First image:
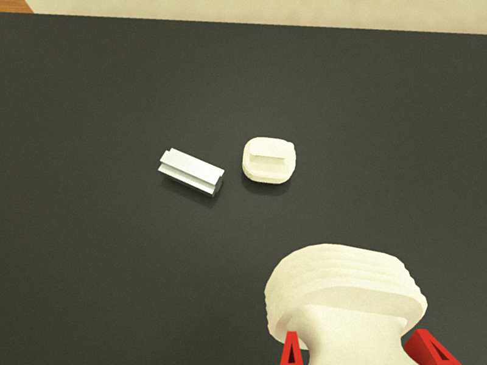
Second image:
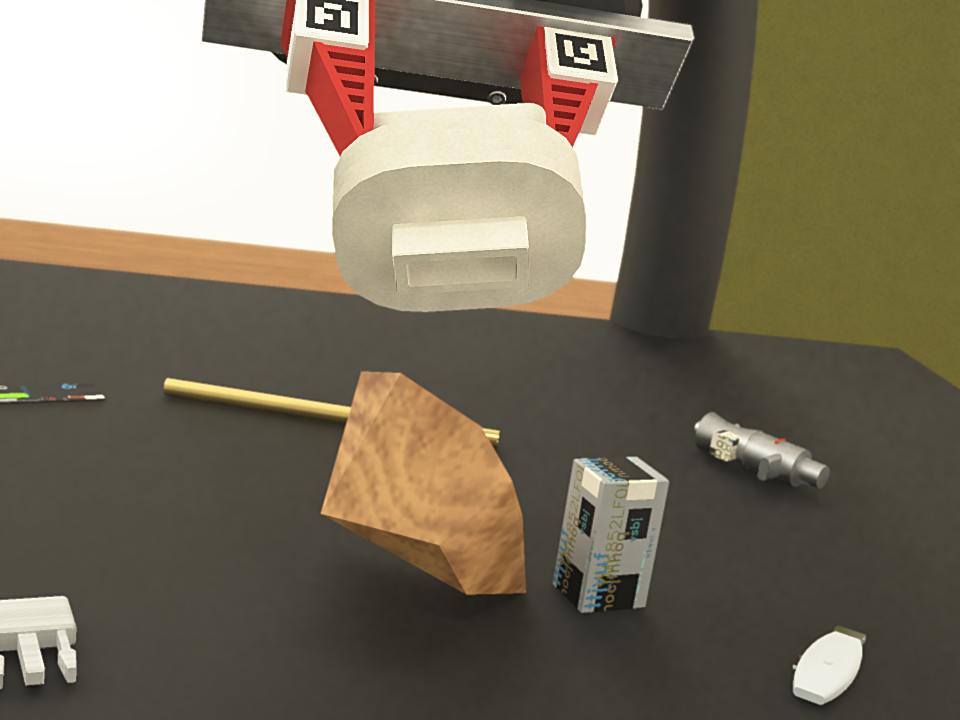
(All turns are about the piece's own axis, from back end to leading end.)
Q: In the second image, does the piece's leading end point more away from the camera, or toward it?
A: Toward
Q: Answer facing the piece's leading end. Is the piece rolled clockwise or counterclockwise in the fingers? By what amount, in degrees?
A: Counterclockwise, 15 degrees
